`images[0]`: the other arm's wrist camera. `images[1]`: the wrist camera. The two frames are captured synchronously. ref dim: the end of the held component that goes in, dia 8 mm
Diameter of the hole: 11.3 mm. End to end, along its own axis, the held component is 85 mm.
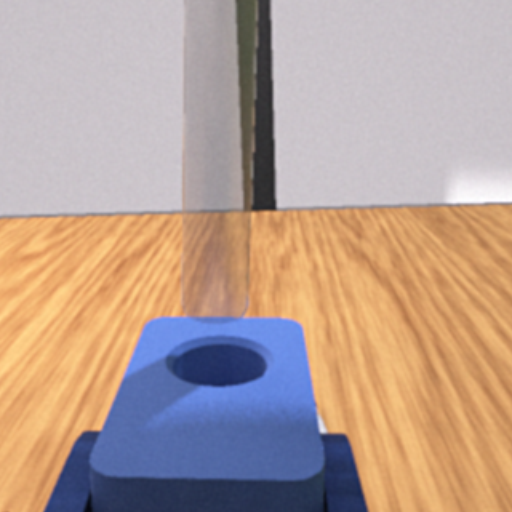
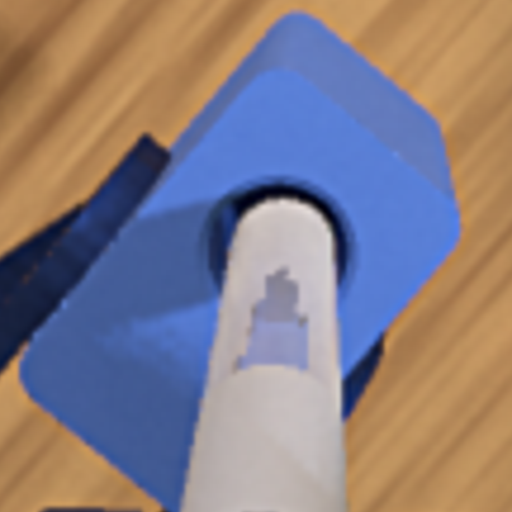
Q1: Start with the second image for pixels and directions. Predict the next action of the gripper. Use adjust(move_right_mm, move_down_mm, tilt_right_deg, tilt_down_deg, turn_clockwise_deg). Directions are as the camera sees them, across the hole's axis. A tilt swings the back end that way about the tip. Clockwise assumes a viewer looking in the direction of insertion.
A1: adjust(-0.7, 1.8, -2, 0, 0)
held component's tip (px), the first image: (215, 311)
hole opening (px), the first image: (219, 359)
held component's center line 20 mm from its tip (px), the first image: (218, 146)
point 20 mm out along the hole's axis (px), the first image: (218, 195)
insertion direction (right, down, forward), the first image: [0.00, 0.97, 0.22]
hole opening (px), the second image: (277, 255)
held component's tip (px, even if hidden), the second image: (282, 248)
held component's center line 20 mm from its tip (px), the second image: (277, 322)
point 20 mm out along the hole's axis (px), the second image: (263, 326)
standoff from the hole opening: 5.2 mm
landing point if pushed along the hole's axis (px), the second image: (285, 232)
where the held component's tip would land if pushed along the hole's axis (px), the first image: (215, 351)
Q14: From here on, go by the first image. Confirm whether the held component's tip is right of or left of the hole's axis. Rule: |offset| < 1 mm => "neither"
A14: neither
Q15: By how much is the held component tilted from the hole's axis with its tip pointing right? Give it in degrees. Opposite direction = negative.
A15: -1
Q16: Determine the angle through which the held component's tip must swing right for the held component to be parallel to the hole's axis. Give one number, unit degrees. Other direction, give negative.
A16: 1
